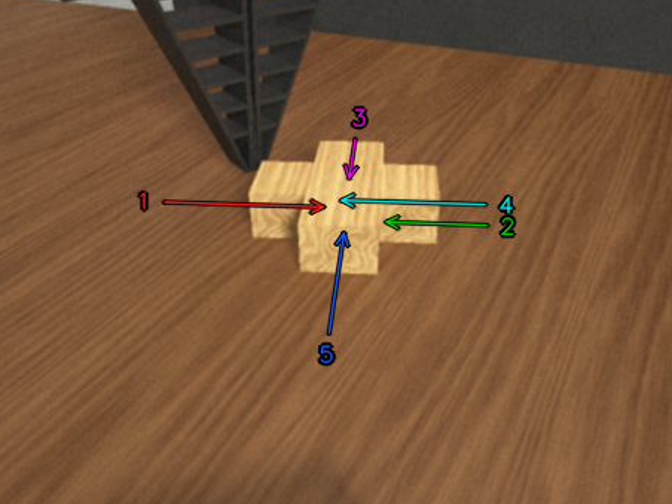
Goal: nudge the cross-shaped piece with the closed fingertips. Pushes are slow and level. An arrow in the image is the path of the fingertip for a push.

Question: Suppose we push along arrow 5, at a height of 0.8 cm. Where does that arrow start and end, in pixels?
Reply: From [329, 333] to [343, 233]

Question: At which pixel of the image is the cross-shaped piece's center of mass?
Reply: [346, 200]

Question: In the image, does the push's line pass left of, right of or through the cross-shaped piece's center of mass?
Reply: Through it

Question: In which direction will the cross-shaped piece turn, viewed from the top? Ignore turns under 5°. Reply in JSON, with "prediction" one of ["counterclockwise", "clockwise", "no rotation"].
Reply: {"prediction": "no rotation"}
